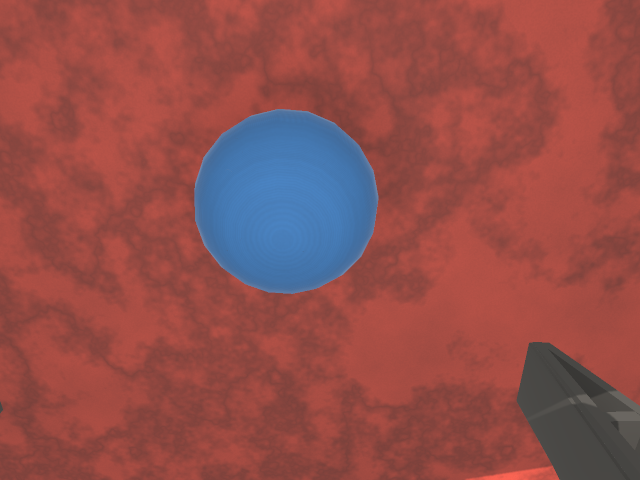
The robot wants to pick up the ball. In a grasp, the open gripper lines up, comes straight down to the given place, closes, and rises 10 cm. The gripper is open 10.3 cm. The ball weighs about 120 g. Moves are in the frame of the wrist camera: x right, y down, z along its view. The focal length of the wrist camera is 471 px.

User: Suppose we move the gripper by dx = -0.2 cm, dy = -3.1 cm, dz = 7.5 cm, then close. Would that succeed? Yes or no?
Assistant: No

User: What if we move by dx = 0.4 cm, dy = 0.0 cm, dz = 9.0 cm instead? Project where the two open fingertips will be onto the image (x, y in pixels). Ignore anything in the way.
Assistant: (166, 310) and (433, 307)

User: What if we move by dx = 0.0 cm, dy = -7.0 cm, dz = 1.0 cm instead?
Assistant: (26, 39) and (502, 38)

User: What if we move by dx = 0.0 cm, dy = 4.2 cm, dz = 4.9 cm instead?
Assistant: (108, 473) and (452, 466)
